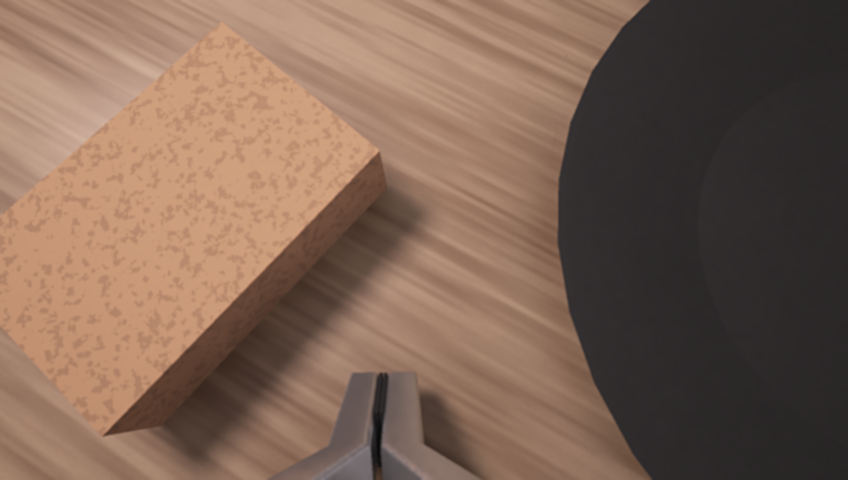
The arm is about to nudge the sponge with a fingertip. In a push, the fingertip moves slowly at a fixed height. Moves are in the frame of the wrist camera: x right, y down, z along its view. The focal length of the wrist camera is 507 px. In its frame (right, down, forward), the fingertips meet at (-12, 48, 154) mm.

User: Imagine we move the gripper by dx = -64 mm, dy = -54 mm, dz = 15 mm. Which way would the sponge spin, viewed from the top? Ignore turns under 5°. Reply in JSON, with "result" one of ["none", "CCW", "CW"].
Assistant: {"result": "none"}
